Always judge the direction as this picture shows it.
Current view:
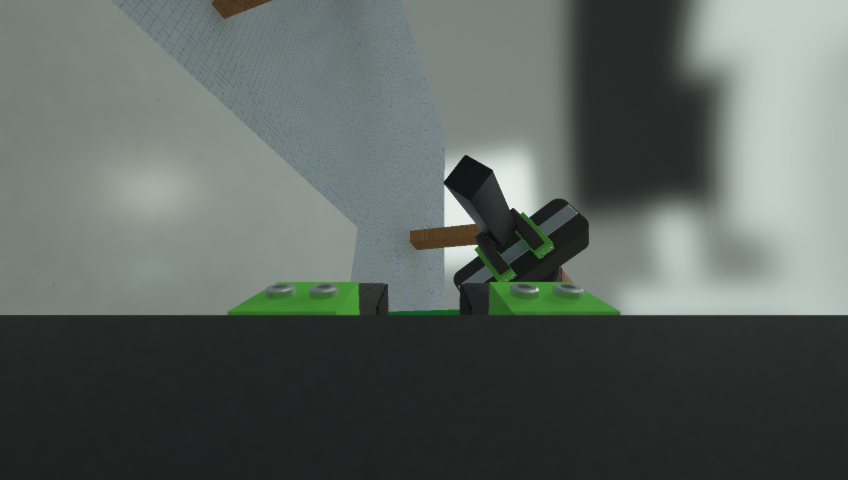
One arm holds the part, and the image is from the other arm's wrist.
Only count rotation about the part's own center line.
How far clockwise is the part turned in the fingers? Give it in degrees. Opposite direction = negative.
-15

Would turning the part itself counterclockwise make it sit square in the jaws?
no

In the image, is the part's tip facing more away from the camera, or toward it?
toward
